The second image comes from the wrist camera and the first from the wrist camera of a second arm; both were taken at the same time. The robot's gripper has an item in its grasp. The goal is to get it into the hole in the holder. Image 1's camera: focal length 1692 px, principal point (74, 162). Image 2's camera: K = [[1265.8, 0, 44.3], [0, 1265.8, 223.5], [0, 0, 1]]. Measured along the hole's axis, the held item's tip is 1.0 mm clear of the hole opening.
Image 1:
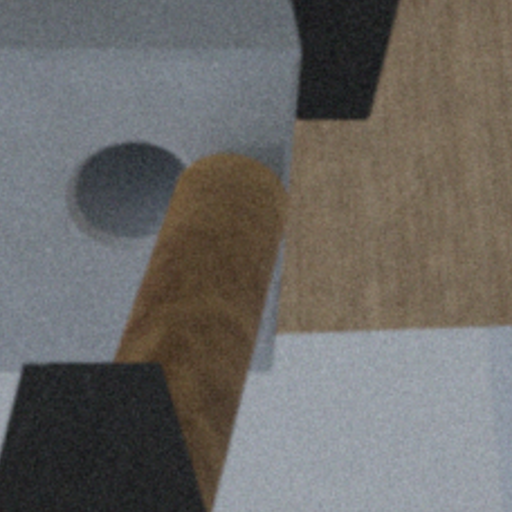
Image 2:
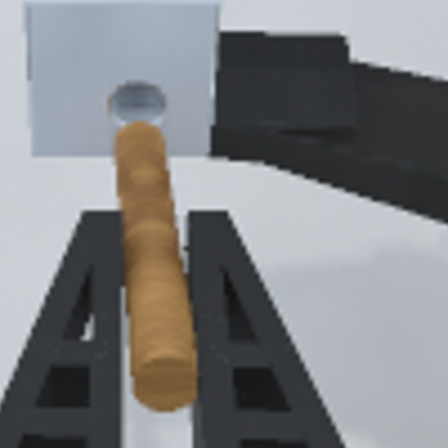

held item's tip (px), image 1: (231, 202)
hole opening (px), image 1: (134, 196)
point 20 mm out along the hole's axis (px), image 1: (145, 421)
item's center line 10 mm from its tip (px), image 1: (201, 298)
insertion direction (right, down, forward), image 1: [0.00, -0.57, 0.82]
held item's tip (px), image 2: (139, 144)
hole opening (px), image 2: (138, 106)
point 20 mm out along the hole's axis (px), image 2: (139, 207)
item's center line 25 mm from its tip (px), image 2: (149, 236)
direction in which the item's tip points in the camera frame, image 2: [0.01, -0.50, 0.87]
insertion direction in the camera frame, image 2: [0.04, -0.69, 0.72]
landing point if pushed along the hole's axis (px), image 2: (139, 139)
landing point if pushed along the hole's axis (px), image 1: (230, 192)
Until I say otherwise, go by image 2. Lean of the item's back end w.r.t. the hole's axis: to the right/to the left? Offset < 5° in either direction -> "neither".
neither
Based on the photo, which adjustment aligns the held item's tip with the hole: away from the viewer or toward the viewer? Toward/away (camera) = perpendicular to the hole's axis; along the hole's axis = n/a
toward
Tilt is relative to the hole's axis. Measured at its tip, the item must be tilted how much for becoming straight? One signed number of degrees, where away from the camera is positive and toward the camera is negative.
-13.9°
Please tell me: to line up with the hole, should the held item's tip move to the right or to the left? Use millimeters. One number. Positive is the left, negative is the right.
0
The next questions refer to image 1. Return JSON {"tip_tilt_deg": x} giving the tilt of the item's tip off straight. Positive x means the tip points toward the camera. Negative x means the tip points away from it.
{"tip_tilt_deg": -3.7}
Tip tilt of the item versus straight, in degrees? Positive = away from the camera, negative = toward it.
+3.7°
